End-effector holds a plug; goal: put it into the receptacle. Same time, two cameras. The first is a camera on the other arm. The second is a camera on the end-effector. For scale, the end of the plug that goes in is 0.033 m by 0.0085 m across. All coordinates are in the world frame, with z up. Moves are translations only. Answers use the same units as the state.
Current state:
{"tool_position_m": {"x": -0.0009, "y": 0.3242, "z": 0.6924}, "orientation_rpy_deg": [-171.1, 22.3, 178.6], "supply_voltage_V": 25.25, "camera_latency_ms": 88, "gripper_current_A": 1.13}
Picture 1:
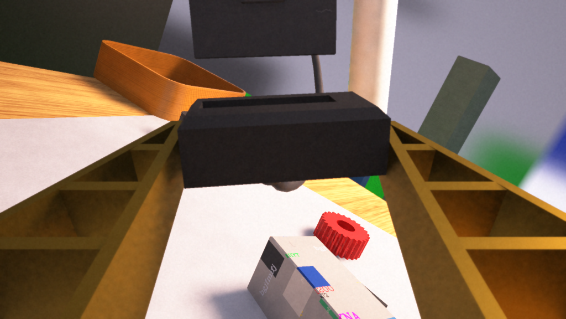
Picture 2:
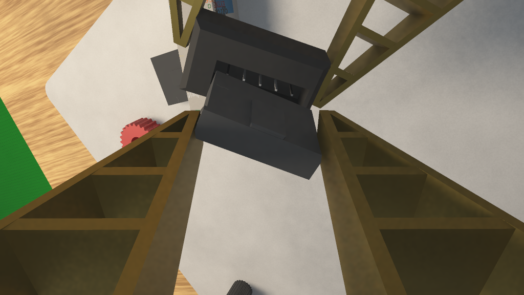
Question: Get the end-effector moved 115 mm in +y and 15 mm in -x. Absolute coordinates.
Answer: {"x": -0.0159, "y": 0.4392, "z": 0.6924}
